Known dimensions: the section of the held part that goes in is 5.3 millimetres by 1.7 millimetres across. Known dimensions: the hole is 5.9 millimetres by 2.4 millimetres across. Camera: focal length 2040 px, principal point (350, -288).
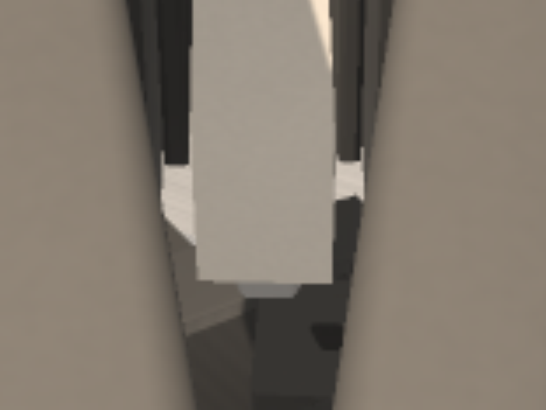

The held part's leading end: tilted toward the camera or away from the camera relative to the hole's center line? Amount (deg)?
away, 3°
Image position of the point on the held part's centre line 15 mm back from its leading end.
(265, 154)
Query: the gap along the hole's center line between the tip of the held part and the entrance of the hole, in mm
5.9 mm
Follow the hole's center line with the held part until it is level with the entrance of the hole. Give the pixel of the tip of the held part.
(269, 339)
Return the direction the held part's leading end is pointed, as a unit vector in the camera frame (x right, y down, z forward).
[-0.01, 0.79, 0.62]
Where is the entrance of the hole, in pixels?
(349, 337)
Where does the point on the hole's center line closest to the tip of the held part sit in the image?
(350, 286)
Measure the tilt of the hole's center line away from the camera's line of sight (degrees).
37°
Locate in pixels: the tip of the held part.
(268, 288)
